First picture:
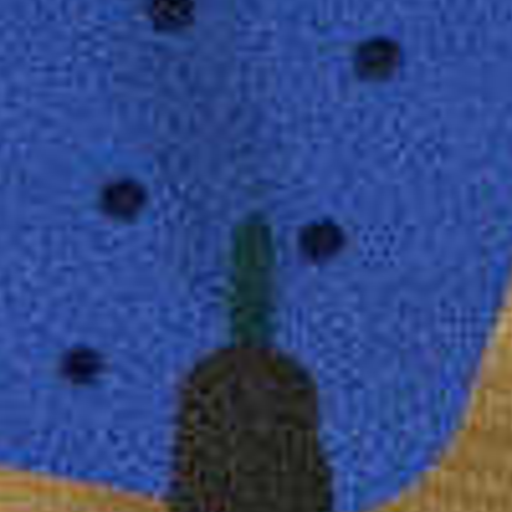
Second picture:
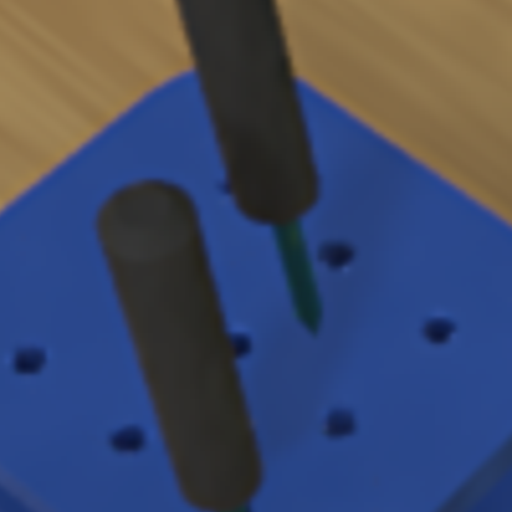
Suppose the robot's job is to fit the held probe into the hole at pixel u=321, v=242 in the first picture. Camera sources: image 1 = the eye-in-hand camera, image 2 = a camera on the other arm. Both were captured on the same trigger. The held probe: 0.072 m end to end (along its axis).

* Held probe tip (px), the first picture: (253, 212)
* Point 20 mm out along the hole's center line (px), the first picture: (339, 382)
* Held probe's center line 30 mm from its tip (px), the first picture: (246, 446)
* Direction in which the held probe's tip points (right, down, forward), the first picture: [0.06, -0.46, 0.89]
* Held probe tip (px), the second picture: (315, 335)
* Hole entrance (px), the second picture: (338, 420)
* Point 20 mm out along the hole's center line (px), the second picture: (318, 317)
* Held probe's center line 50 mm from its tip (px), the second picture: (232, 25)
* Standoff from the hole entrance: 5.6 mm
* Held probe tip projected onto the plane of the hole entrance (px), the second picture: (321, 363)
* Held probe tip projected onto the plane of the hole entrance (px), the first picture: (251, 178)
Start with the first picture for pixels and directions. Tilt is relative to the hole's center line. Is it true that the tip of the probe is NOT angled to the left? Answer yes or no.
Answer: yes
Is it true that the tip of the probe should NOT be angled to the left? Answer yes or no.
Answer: no
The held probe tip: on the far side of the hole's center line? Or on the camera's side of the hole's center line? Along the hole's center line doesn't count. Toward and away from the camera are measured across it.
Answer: Camera's side
